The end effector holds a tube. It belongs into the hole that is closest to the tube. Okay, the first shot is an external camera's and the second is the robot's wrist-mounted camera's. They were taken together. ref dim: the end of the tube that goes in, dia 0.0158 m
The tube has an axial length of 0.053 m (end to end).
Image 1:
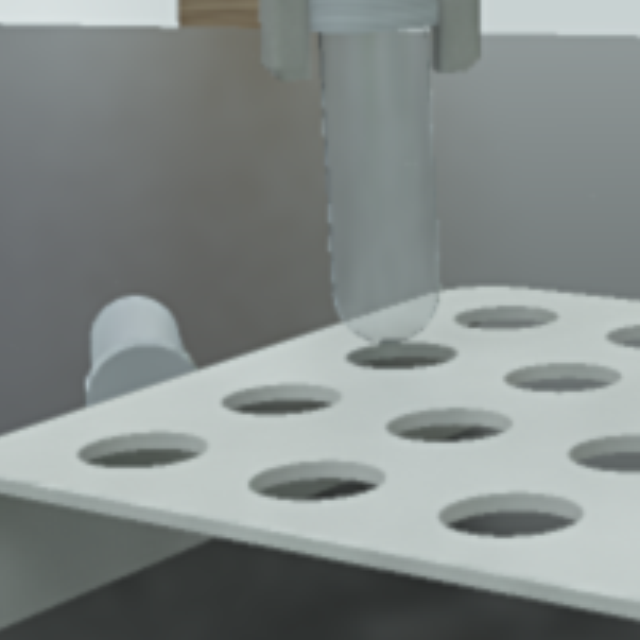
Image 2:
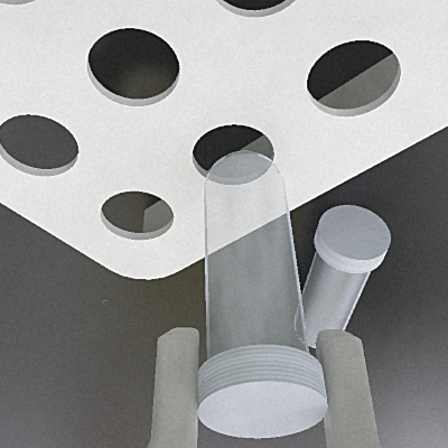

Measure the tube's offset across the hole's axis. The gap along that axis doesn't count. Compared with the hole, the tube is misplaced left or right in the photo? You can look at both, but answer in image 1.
Left
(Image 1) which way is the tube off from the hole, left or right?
left
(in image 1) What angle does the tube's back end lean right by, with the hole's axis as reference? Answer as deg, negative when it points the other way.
-1.1
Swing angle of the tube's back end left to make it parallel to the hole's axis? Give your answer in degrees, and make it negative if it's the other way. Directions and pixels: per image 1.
-1.1
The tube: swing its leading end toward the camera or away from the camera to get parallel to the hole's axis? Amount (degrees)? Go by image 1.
Toward, 0.3 deg
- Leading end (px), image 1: [389, 341]
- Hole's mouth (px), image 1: [401, 355]
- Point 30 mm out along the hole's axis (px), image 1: [395, 154]
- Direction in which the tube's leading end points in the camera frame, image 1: [0.04, 0.99, 0.11]
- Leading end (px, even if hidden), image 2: [242, 164]
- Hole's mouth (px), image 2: [233, 156]
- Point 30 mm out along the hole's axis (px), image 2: [237, 275]
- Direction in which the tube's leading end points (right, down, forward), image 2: [0.00, -0.75, 0.66]
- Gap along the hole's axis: 2 mm
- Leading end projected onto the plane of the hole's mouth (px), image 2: [241, 156]
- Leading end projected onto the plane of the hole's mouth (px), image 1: [389, 356]
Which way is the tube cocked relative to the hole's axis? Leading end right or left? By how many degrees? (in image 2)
Left, 1.2 deg
